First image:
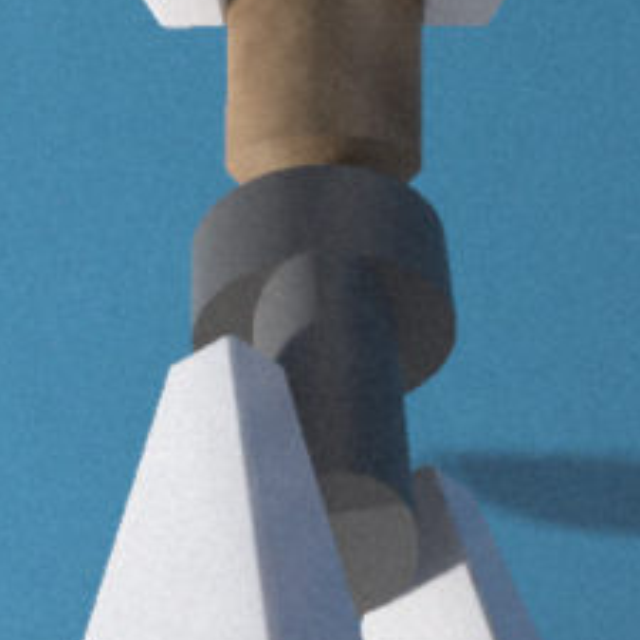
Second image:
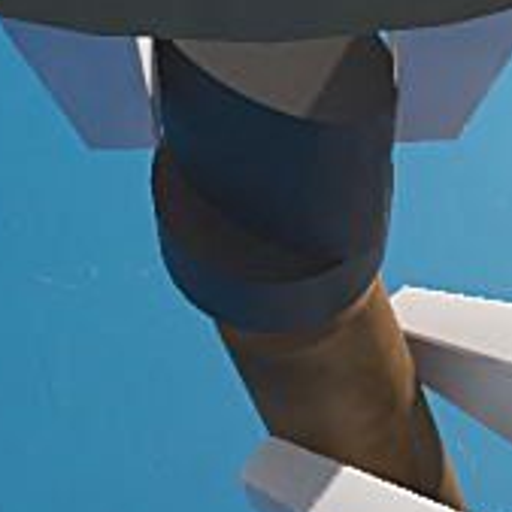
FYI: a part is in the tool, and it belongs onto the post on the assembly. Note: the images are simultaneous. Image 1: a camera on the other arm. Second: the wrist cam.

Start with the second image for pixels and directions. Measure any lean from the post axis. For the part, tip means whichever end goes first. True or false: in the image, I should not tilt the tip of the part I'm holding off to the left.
True

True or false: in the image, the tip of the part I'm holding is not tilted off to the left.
False

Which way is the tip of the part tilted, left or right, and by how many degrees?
Left, 11 degrees

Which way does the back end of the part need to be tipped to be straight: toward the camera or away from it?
The back end needs to be tipped away from the camera.
